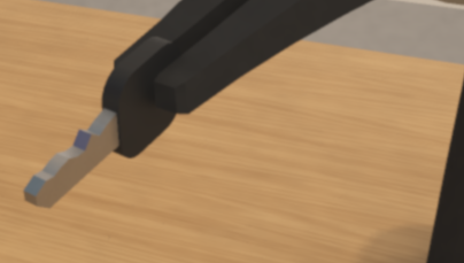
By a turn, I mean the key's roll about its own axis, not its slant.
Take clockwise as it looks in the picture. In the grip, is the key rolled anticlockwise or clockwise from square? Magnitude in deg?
clockwise, 5°
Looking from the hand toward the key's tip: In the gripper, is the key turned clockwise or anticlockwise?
anticlockwise
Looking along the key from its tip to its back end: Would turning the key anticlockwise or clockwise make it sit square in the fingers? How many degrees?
anticlockwise, 5°
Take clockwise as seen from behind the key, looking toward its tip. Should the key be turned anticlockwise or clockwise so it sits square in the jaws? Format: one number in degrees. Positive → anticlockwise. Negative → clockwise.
-5
